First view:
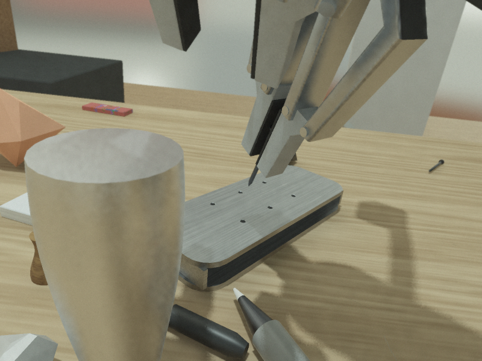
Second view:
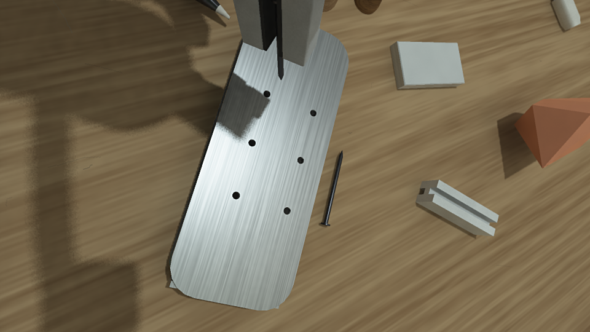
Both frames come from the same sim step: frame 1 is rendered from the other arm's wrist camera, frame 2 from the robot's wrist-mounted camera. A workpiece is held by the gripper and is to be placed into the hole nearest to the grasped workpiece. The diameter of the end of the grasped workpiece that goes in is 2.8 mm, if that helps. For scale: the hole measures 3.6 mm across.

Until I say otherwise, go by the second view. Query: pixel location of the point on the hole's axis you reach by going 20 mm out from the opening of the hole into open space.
(278, 81)
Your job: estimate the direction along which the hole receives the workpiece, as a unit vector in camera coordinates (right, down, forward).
[-0.37, 0.11, 0.92]
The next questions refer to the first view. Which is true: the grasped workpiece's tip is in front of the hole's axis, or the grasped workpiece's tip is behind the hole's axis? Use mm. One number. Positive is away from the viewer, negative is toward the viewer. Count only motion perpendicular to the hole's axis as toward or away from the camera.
1
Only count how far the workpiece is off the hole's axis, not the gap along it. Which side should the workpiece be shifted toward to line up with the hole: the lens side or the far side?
the lens side
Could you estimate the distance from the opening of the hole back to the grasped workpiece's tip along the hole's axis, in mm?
26
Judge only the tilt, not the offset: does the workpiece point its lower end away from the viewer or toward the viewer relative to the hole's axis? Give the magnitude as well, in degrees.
21.9° away
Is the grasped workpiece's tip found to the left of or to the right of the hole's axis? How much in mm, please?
1 mm right
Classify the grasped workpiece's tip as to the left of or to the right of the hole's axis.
Right
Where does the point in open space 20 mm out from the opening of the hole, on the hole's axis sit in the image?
(245, 194)
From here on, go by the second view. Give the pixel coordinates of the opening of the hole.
(266, 93)
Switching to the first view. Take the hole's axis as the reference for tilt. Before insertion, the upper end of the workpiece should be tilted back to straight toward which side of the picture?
Left
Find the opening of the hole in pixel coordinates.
(242, 221)
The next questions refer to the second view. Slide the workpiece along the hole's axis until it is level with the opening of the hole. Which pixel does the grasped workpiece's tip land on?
(265, 95)
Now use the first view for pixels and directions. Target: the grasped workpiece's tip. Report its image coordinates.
(248, 186)
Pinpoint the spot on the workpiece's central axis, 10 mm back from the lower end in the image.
(253, 175)
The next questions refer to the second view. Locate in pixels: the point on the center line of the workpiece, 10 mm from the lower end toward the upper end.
(280, 66)
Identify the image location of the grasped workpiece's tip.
(281, 79)
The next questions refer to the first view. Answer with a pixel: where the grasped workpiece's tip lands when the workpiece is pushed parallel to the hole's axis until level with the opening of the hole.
(244, 220)
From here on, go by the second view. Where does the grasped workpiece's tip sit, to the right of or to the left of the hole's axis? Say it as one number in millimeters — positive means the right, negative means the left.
-1
